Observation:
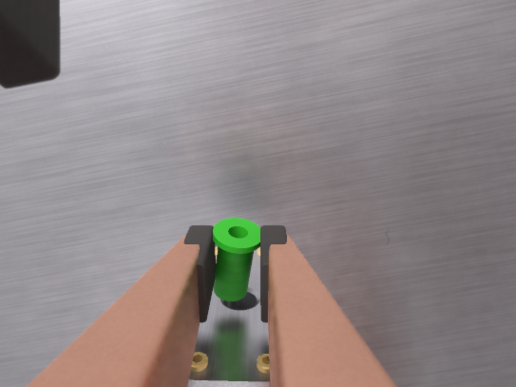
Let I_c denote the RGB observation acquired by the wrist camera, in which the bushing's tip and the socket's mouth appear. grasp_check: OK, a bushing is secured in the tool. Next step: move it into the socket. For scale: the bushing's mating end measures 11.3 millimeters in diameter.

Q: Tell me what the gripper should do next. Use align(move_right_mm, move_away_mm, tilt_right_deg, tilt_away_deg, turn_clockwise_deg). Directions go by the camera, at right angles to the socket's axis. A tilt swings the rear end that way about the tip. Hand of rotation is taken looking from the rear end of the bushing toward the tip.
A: align(3.4, 5.0, -6, 11, 0)
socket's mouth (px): (240, 297)
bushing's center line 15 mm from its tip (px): (235, 252)
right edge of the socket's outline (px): (257, 297)
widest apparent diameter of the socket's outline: 34 px
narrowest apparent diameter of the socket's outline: 20 px
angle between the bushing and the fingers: 79 deg
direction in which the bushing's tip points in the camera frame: [-0.14, 0.88, 0.45]
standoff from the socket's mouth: 6.9 mm
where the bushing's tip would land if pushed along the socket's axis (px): (230, 306)
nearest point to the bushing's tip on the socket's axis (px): (240, 280)
